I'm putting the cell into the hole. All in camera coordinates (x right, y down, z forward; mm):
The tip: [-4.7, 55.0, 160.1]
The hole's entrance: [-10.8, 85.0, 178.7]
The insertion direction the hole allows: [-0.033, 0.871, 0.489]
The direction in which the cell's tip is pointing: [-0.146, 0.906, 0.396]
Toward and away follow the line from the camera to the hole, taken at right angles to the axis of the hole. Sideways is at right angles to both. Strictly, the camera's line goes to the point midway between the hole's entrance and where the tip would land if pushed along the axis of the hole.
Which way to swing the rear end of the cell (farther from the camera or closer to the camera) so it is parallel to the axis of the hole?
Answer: Closer

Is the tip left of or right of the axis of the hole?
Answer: Right

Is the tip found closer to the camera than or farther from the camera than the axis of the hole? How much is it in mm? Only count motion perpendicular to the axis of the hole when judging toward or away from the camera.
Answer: Closer, 1.6 mm

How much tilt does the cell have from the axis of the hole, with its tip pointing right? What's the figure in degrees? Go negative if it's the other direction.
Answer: -7
